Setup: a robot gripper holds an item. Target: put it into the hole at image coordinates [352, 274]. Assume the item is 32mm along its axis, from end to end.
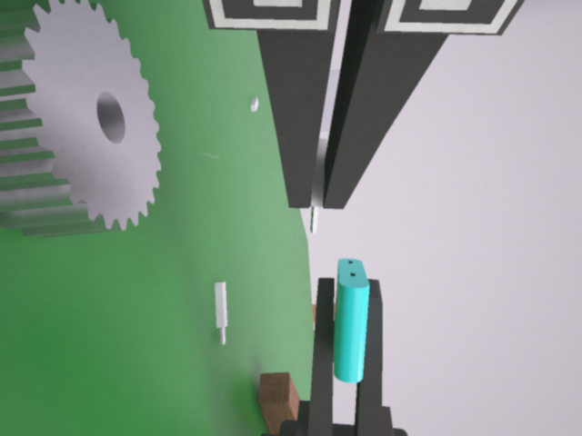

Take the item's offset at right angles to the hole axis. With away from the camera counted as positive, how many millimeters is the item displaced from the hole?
-12 mm
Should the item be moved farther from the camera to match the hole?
Yes
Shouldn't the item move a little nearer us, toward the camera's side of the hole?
No
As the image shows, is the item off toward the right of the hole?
No
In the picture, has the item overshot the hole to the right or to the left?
It has overshot to the left.
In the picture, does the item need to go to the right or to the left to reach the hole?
It needs to go to the right.
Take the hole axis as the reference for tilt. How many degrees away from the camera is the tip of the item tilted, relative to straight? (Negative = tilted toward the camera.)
-10.7°
